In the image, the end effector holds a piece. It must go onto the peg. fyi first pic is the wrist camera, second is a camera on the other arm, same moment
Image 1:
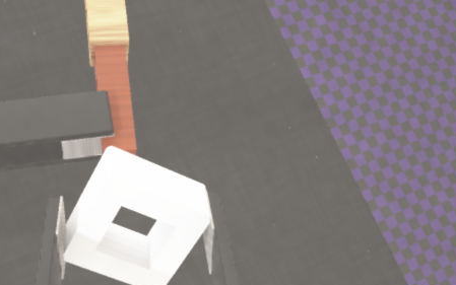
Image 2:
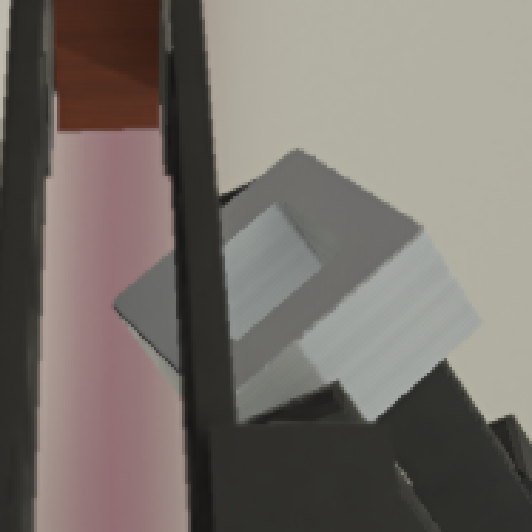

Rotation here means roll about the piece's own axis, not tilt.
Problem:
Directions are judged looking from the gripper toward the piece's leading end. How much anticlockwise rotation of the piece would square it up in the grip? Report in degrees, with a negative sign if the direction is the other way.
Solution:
+28

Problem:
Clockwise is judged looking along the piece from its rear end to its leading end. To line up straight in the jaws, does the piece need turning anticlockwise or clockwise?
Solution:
Anticlockwise

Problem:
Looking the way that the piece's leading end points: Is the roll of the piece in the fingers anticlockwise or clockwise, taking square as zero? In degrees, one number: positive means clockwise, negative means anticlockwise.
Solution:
+28

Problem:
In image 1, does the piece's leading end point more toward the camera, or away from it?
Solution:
Away
